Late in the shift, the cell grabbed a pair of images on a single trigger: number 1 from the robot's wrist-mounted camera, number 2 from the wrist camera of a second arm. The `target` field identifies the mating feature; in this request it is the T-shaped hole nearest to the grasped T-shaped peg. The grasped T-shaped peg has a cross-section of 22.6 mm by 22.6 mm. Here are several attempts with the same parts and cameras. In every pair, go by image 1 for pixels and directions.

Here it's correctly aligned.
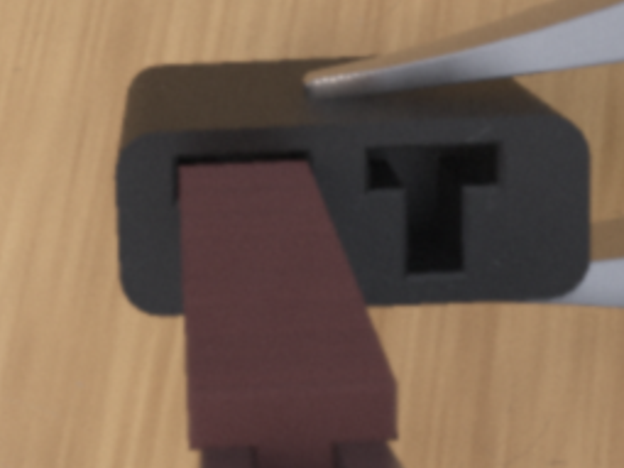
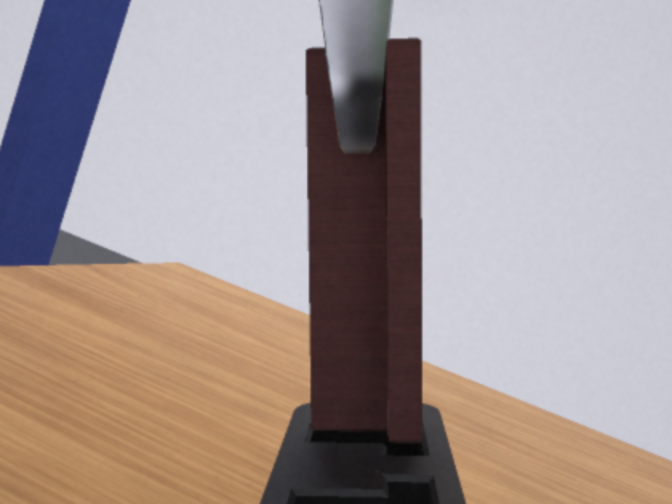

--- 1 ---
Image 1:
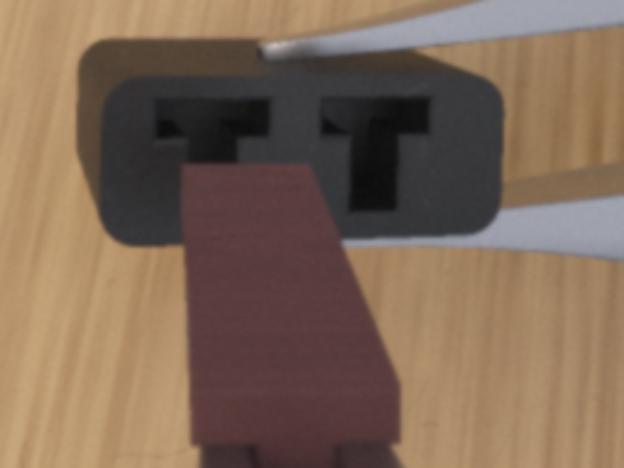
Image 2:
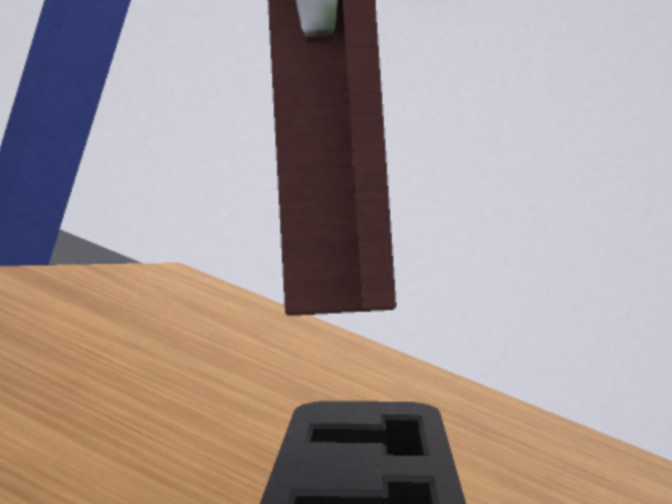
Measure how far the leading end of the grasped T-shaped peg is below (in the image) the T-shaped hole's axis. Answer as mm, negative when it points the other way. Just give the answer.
5
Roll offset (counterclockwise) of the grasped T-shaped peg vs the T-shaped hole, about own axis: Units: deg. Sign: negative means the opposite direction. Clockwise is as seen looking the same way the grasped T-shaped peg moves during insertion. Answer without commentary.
2
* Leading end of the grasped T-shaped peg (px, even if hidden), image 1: [245, 224]
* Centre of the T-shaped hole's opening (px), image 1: [213, 160]

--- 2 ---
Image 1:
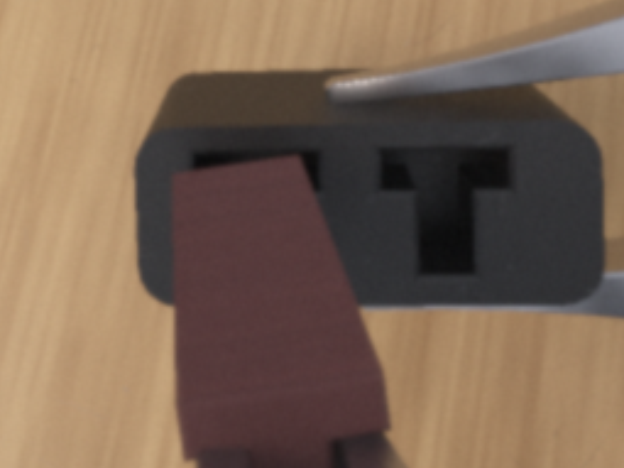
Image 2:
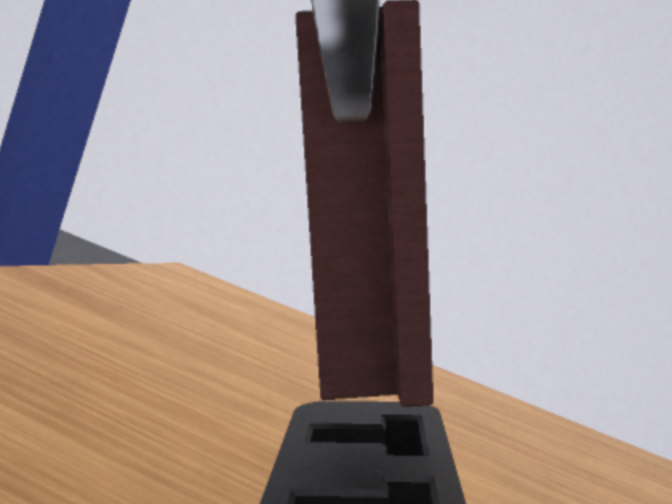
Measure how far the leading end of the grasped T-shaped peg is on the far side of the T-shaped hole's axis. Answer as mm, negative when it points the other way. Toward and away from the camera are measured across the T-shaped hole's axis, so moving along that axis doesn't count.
-1
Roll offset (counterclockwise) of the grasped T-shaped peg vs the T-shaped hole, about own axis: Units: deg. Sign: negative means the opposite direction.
6
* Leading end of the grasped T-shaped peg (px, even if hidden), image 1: [244, 224]
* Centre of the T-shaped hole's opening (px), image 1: [257, 216]

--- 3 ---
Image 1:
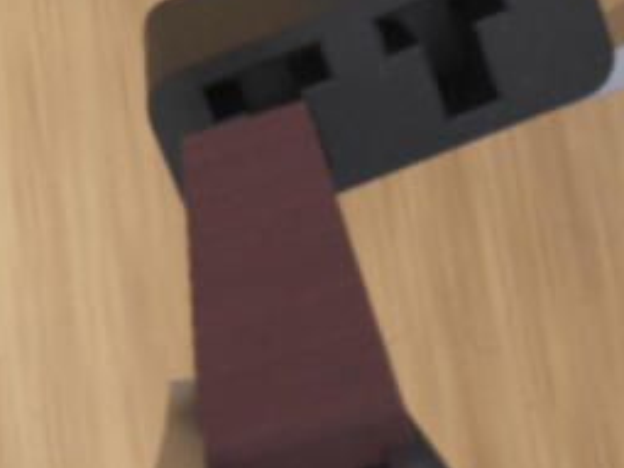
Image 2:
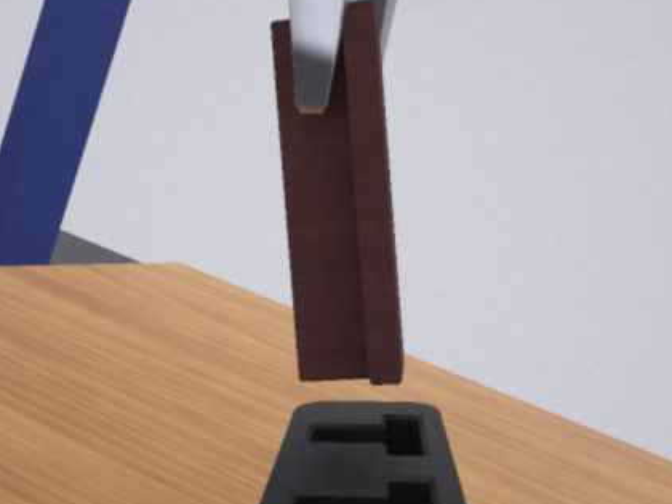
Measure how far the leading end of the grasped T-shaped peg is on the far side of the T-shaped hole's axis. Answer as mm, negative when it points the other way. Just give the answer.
3
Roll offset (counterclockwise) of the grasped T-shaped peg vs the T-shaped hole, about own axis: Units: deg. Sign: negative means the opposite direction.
-3
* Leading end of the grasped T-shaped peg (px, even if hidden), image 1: [261, 173]
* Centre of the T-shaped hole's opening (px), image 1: [282, 123]

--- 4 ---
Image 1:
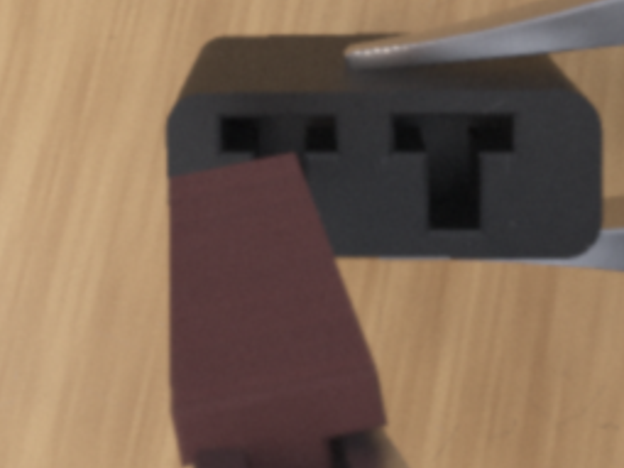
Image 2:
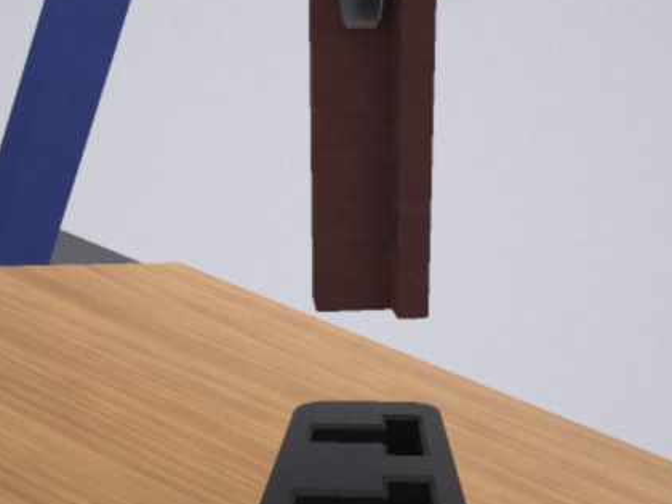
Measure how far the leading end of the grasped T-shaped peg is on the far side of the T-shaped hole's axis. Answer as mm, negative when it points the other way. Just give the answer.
1
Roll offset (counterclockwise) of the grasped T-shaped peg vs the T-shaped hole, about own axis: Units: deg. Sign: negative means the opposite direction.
9
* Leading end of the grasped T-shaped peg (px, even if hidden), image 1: [244, 224]
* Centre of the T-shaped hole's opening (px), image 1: [279, 175]
